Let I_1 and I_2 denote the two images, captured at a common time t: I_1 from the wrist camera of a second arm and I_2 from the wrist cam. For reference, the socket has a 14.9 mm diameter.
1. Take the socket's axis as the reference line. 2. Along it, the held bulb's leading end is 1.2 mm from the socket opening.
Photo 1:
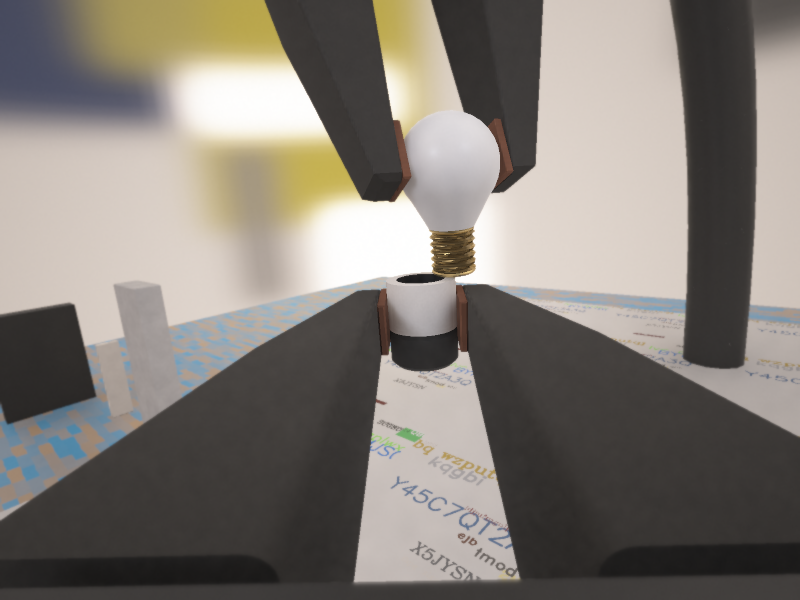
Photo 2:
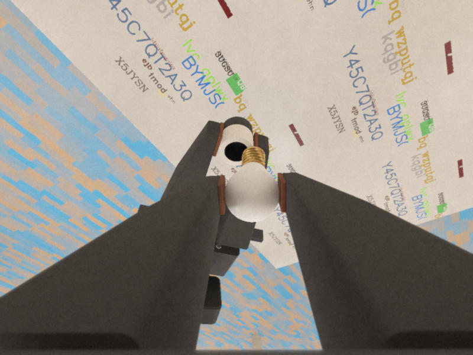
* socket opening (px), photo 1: (420,278)
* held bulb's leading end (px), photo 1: (453,271)
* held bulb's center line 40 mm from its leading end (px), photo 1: (446,132)
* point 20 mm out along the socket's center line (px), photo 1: (416,211)
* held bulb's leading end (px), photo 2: (253,154)
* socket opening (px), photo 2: (236,152)
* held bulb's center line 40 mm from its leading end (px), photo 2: (251,207)
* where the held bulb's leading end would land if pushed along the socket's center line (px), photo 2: (253,153)
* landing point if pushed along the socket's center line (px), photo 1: (454,275)
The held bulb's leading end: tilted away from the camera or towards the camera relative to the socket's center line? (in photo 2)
towards
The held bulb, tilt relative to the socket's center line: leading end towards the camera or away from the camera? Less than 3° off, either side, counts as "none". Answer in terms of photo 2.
towards
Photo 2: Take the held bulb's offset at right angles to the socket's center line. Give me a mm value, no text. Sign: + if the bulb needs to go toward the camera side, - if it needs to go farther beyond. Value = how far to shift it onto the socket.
1
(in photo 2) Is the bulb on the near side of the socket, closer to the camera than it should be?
No
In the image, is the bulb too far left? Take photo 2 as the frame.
No
